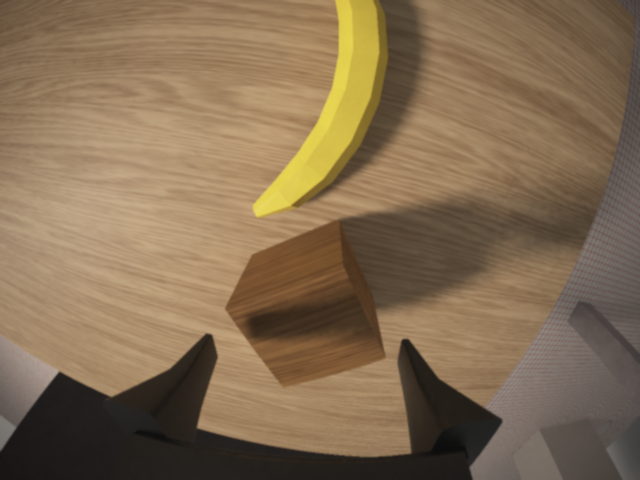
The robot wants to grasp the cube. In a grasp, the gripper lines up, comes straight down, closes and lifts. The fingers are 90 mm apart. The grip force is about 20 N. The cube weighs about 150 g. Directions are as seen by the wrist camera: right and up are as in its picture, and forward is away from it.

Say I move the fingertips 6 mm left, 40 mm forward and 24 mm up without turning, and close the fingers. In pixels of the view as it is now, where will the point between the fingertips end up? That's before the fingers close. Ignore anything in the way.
[297, 289]

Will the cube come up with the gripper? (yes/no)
yes

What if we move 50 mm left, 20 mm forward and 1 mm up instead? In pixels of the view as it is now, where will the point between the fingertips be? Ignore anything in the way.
[217, 332]
